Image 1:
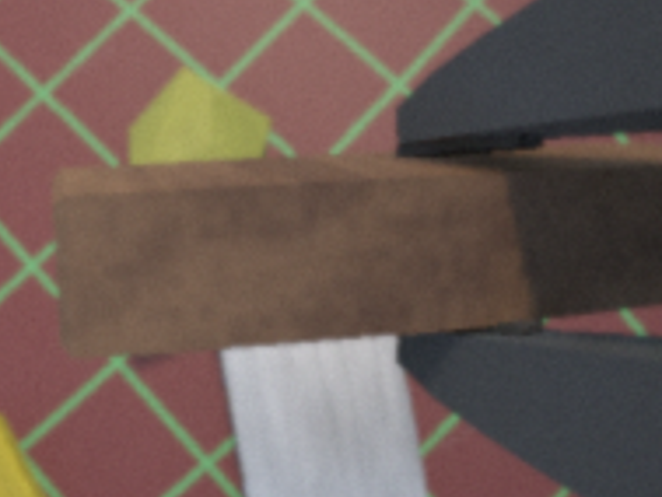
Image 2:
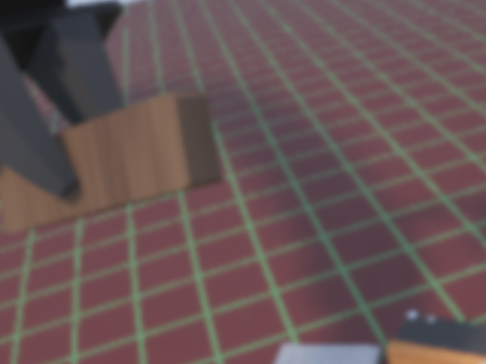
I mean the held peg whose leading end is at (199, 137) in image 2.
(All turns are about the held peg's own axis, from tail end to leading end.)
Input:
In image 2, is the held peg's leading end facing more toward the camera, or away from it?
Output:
toward
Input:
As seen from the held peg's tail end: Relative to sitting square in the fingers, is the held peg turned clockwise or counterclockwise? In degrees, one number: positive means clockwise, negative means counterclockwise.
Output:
-11
